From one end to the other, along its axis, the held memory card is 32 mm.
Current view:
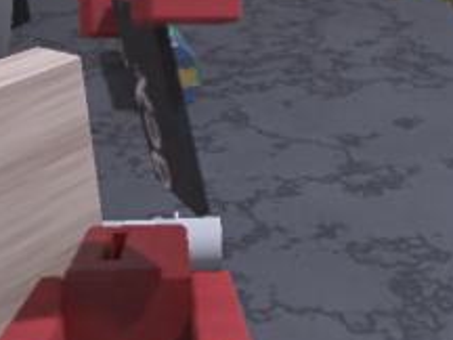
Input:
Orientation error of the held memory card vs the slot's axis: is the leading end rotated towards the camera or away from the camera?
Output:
away

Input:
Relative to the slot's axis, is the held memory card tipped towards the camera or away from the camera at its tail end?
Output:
towards

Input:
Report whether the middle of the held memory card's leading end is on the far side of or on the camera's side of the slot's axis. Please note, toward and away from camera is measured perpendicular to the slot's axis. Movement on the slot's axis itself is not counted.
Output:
camera's side

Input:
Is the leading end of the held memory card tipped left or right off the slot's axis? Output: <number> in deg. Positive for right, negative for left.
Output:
12

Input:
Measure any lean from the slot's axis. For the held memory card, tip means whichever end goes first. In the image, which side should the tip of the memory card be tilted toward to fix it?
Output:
Left

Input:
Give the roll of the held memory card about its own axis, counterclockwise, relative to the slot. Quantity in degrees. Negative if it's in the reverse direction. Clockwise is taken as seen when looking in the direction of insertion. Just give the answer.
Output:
16

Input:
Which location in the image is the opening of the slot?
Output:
[115, 243]

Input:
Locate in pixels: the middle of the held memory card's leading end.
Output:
[180, 194]

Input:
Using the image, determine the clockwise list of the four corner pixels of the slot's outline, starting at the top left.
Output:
[113, 230], [126, 229], [118, 259], [102, 259]

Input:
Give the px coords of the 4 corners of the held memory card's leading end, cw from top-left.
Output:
[155, 177], [166, 173], [210, 214], [198, 218]

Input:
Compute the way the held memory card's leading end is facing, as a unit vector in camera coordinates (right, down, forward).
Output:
[0.22, 0.88, 0.41]

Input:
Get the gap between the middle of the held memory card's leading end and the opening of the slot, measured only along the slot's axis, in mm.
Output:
11.6

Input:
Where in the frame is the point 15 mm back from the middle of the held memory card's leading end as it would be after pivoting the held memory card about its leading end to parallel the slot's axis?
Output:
[178, 103]

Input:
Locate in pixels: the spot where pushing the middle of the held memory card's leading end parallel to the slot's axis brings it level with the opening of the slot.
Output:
[182, 261]
